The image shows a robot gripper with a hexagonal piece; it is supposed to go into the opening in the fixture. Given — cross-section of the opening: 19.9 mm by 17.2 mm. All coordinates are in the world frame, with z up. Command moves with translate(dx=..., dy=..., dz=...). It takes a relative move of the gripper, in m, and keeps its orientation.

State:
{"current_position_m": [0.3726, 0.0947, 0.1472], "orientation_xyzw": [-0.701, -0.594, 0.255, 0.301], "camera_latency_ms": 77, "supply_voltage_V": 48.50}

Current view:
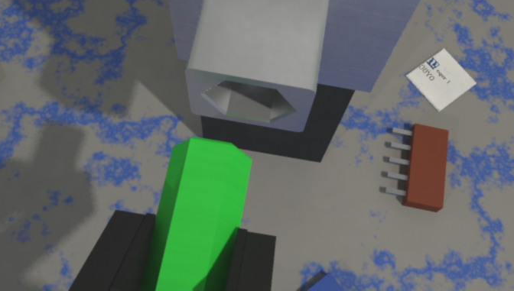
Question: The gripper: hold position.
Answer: translate(dx=0.0000, dy=0.0000, dz=0.0000)
